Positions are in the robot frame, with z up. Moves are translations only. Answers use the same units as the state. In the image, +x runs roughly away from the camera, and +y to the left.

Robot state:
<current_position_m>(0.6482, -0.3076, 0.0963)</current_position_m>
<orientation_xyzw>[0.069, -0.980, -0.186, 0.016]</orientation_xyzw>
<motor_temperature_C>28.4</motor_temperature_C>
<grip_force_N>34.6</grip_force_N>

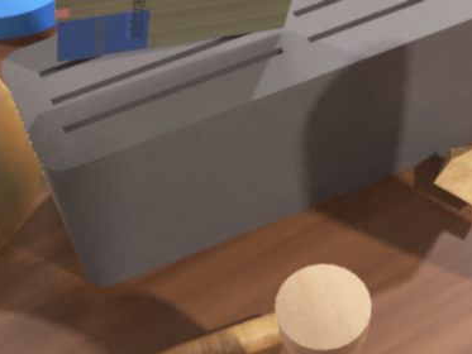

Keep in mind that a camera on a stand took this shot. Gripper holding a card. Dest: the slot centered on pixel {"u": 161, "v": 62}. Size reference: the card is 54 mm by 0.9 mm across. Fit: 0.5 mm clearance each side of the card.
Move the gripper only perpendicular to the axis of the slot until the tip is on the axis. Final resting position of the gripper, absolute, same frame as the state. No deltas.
(0.6472, -0.3041, 0.0963)

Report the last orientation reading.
[0.069, -0.980, -0.186, 0.016]
